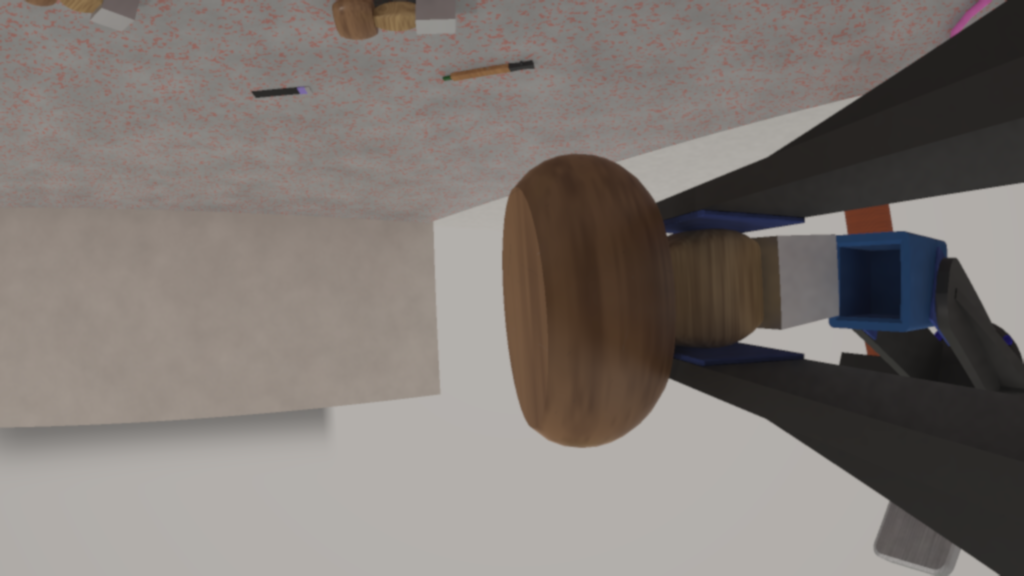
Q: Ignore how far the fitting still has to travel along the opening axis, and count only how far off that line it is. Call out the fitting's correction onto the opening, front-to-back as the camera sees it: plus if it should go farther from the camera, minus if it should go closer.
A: -6.2 mm

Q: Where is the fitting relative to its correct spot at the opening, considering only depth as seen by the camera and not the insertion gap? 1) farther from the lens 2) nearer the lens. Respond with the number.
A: 1

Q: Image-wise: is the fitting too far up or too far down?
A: Too far up

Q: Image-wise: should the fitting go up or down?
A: Down

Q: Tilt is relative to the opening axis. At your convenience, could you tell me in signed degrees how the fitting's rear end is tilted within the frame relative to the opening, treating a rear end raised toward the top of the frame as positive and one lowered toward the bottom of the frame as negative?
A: -5°

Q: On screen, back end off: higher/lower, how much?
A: Lower, 5°
